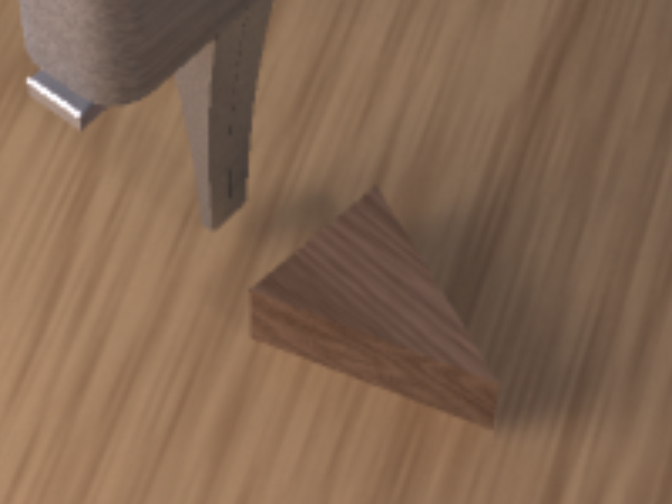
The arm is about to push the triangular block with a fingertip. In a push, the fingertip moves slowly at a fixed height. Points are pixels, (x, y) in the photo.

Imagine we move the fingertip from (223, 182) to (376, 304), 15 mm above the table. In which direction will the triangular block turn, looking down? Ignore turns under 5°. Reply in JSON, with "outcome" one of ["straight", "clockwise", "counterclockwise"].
{"outcome": "straight"}
